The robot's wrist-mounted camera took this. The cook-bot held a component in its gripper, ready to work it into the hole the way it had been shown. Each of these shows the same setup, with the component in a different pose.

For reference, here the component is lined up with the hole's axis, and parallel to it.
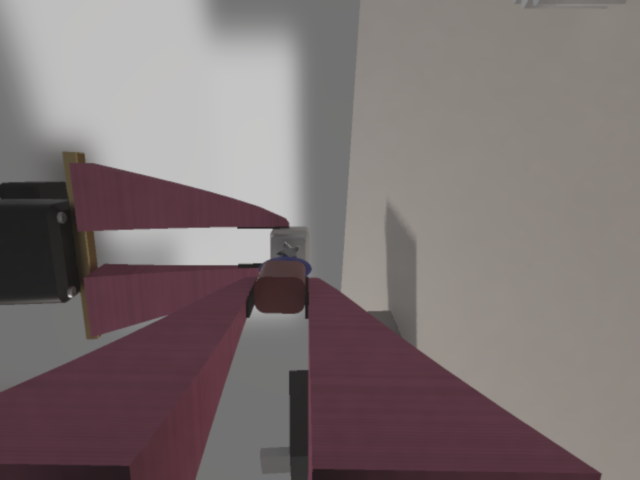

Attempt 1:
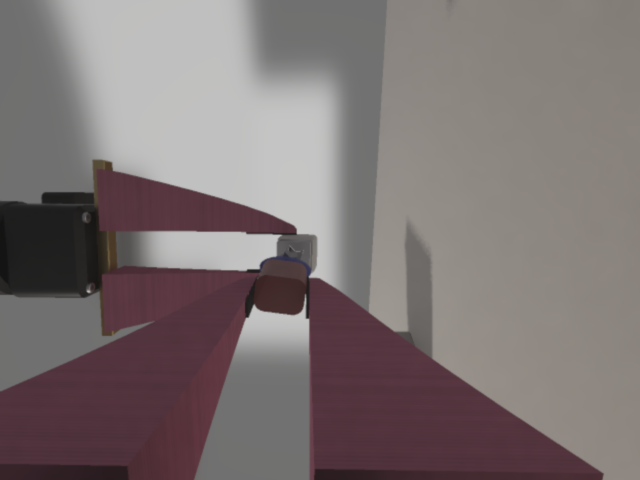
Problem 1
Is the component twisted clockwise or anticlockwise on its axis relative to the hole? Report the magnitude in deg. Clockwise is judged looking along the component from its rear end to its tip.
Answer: clockwise, 7°
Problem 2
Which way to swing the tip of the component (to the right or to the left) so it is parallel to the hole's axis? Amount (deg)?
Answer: right, 6°
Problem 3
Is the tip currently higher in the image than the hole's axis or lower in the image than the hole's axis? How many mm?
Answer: higher, 1.8 mm
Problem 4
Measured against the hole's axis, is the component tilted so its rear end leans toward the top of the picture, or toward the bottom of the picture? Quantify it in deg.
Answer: down, 5°

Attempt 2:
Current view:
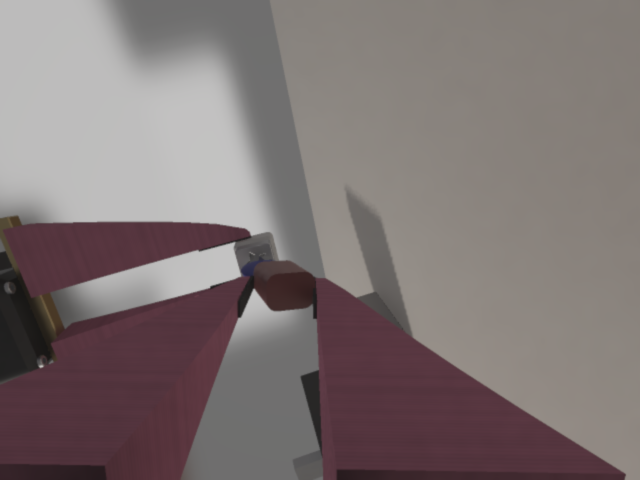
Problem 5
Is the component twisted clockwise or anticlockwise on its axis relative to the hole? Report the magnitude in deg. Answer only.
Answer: clockwise, 14°
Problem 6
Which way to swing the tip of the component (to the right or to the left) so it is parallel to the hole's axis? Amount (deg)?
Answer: right, 14°
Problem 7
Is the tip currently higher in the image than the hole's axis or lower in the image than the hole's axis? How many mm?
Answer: higher, 1.4 mm
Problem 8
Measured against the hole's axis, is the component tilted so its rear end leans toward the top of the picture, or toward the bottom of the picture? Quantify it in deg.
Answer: up, 2°

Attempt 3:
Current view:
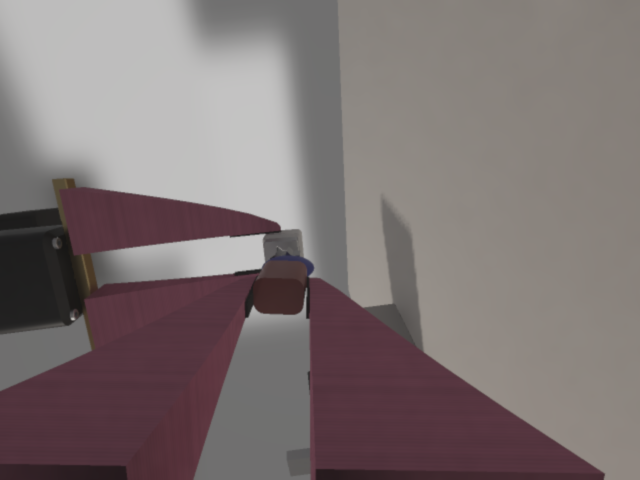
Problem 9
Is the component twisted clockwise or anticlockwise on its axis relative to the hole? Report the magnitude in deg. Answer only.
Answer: clockwise, 6°
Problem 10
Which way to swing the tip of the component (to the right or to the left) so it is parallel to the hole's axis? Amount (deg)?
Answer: left, 3°
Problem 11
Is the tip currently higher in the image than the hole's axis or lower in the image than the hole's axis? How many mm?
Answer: higher, 2.9 mm
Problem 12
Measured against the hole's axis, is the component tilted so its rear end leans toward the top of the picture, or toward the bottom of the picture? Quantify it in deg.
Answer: down, 1°

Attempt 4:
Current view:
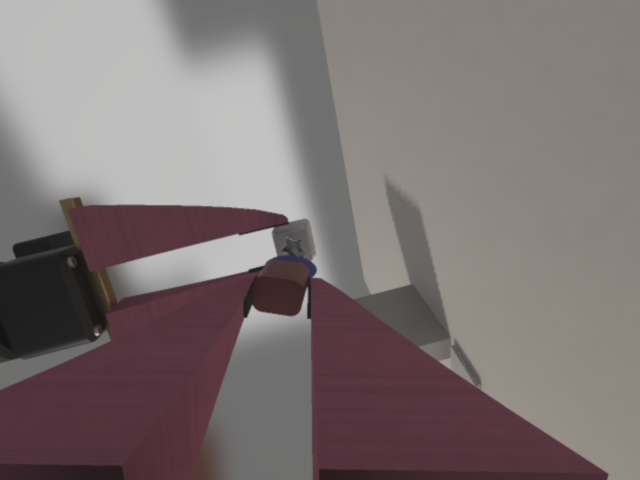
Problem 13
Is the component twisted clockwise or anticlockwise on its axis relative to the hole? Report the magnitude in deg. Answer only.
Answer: clockwise, 19°
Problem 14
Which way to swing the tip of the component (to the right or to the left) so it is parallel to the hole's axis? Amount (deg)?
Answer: left, 5°
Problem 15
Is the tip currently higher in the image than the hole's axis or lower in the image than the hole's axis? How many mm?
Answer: lower, 1.8 mm
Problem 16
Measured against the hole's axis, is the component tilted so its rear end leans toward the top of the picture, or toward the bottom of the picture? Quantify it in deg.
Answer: down, 1°
